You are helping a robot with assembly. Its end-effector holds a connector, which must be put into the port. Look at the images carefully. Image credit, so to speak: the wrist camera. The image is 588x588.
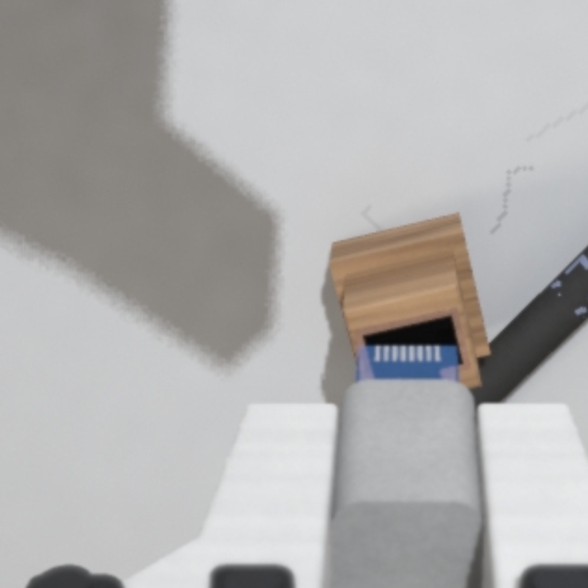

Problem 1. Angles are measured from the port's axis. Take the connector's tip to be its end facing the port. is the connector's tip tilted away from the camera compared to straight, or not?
no
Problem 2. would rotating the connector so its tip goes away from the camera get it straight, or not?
yes
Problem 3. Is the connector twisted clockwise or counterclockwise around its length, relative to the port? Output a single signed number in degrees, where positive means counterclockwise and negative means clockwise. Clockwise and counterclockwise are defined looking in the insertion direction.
-13
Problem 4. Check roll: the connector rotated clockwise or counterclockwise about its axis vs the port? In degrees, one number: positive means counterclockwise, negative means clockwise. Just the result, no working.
-13
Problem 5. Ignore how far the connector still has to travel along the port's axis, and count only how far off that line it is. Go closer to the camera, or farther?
Farther.
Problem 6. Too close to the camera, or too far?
Too close.
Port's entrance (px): (413, 349)
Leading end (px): (407, 369)
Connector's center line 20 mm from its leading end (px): (407, 460)
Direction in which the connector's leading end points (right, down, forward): [0.00, -0.53, 0.85]
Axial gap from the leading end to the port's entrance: 18 mm
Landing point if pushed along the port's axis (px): (405, 318)
